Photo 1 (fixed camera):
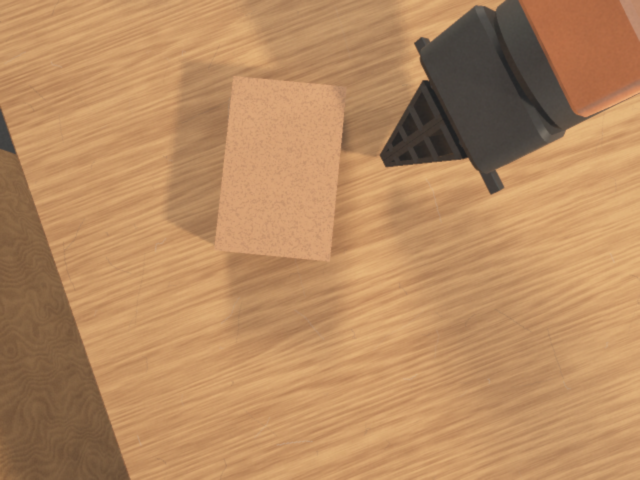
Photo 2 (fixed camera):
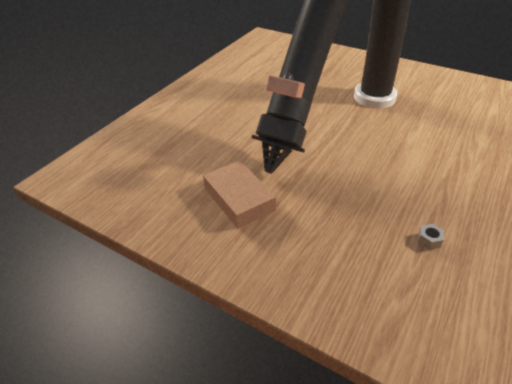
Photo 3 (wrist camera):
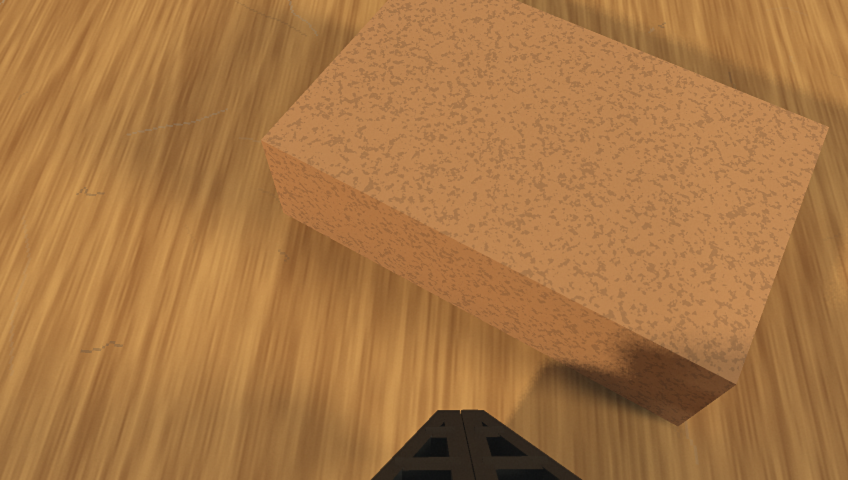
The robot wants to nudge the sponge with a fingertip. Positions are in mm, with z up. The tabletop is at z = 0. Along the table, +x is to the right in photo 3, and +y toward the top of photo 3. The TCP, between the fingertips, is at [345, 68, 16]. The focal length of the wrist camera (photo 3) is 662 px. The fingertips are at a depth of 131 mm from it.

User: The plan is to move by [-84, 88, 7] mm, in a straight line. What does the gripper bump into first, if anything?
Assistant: Nothing
